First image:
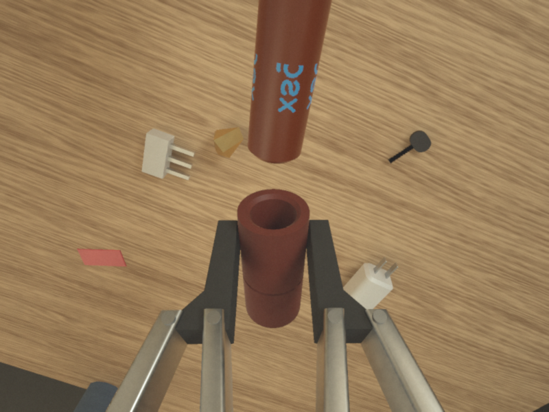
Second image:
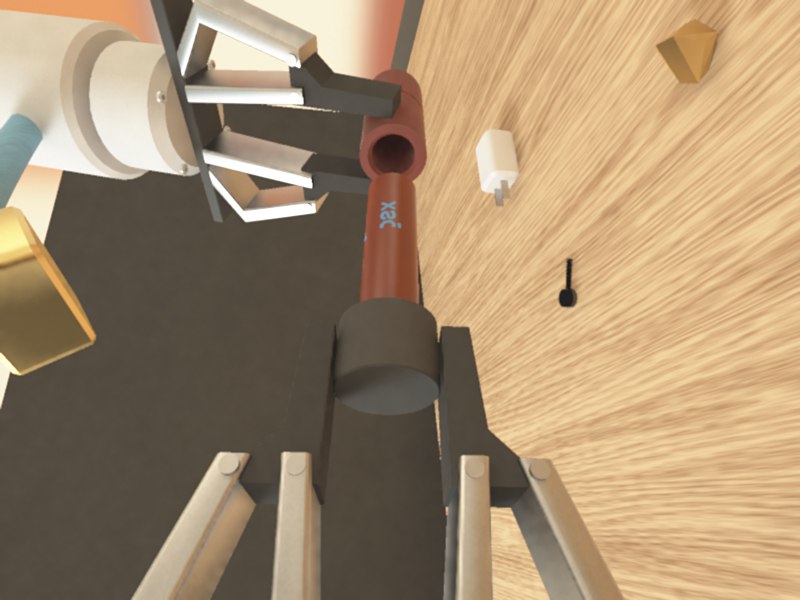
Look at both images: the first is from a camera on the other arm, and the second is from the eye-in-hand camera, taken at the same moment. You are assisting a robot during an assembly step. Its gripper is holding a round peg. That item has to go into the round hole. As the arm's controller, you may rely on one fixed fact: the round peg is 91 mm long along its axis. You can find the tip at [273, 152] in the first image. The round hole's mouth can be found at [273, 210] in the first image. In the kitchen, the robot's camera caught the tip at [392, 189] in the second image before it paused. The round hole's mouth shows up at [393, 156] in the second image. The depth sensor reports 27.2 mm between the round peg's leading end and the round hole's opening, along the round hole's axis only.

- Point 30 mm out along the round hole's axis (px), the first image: [273, 145]
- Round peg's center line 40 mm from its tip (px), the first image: [291, 25]
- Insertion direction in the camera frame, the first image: [0.00, 0.76, 0.65]
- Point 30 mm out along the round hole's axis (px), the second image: [392, 193]
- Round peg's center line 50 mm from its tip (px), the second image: [389, 283]
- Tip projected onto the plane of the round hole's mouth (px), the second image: [393, 157]
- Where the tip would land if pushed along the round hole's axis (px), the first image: [273, 210]

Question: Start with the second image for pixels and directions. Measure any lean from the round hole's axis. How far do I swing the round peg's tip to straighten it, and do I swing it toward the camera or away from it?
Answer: 6.8°, away from the camera

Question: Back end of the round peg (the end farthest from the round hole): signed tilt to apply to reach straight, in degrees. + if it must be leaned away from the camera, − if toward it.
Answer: -6.8°

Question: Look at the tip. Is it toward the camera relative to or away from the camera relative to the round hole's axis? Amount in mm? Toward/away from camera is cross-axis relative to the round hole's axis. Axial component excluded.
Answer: Away, 0.1 mm

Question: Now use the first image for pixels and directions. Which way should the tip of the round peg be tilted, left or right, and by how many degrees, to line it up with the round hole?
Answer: Right, 6.8 degrees

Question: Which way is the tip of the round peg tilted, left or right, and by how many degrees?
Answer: Left, 6.8 degrees

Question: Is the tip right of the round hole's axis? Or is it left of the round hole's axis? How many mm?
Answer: Right, 0.1 mm
